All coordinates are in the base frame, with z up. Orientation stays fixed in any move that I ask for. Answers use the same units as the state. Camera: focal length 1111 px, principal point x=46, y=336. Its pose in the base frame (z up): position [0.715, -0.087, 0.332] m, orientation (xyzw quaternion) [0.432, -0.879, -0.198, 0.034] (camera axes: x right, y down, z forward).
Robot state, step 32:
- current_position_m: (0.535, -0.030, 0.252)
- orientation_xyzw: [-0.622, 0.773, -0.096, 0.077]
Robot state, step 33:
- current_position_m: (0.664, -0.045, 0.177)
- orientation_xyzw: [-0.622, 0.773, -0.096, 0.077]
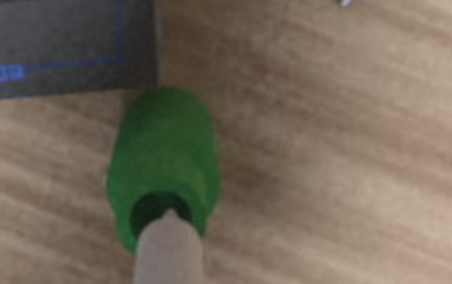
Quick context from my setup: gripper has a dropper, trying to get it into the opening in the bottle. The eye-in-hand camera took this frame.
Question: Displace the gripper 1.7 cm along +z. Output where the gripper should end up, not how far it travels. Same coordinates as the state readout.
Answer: (0.664, -0.045, 0.194)
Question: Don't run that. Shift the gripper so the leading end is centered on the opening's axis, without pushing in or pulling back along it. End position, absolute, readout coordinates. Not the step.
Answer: (0.663, -0.041, 0.177)
